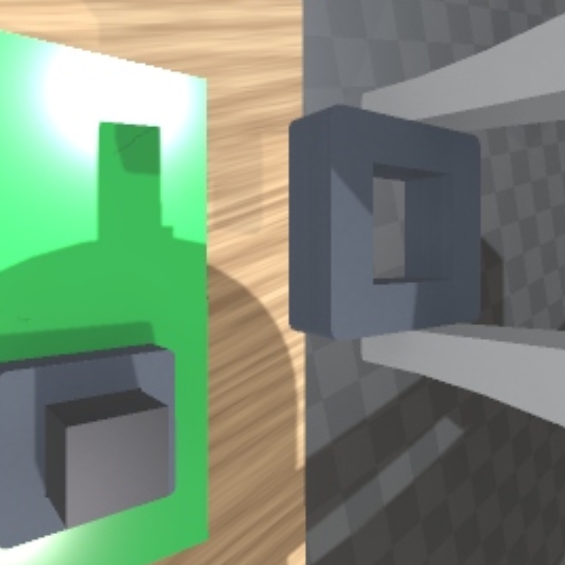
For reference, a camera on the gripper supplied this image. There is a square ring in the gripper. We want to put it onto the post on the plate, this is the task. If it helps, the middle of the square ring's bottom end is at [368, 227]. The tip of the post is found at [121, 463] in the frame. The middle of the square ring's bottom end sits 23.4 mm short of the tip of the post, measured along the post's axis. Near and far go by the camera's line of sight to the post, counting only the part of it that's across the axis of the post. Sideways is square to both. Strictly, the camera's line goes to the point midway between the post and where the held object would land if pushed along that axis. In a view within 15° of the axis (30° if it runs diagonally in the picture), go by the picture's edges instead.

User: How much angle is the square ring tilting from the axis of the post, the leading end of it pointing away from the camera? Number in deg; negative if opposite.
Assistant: +1.8

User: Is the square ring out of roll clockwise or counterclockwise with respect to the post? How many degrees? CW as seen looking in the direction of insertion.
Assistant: 0.0°

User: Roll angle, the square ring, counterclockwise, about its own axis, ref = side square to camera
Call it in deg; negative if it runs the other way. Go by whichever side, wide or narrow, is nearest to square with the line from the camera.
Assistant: -3.6

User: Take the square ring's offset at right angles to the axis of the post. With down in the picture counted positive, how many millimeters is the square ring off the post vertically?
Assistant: -36 mm

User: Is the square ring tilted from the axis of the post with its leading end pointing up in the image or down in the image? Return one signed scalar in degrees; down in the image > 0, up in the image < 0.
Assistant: -1.3

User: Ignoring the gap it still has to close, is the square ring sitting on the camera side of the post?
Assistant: No

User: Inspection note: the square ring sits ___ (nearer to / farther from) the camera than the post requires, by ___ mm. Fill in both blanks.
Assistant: Farther from, 10 mm
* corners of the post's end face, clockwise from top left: [66, 427], [168, 406], [169, 496], [66, 529]
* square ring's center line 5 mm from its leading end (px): [396, 226]
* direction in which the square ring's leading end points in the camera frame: [-0.64, 0.00, 0.77]
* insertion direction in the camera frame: [-0.67, 0.01, 0.74]
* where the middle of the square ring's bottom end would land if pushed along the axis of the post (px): [268, 234]
